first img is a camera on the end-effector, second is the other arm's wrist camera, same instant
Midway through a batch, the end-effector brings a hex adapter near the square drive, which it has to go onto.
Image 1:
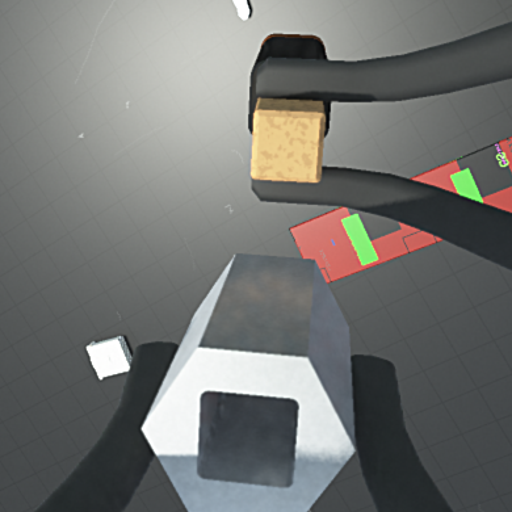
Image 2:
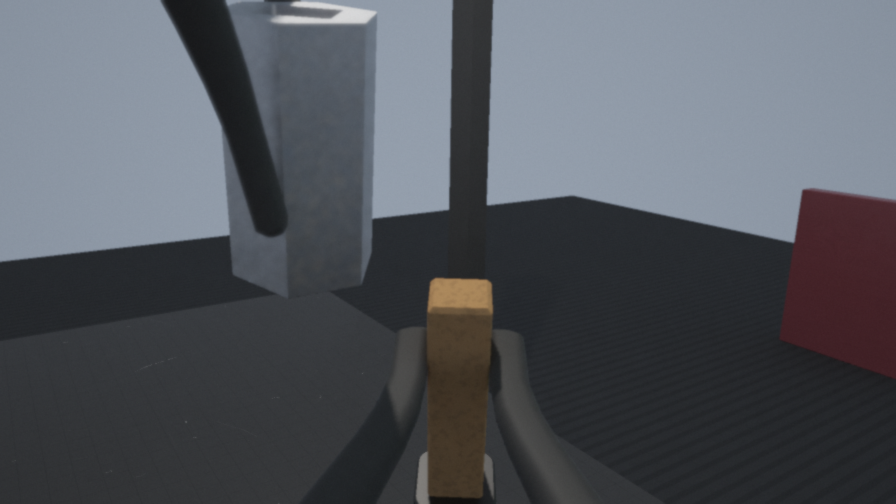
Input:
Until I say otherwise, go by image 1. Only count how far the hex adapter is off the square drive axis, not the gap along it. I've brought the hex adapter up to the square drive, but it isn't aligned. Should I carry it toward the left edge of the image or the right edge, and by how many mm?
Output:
The right edge, 1.0 mm

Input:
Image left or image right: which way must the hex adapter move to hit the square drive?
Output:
Image right

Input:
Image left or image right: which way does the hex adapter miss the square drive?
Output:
Image left

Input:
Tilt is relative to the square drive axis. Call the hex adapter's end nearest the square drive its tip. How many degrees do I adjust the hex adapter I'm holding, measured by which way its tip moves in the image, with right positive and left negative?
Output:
-2°

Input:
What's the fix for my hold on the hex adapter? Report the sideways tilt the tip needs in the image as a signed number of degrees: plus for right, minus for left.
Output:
-2°

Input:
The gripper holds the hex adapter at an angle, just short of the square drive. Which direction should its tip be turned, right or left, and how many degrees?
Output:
Left, 2 degrees

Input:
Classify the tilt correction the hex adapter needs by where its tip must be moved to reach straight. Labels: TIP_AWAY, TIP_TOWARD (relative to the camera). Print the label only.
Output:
TIP_TOWARD

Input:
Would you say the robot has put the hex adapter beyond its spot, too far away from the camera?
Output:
Yes
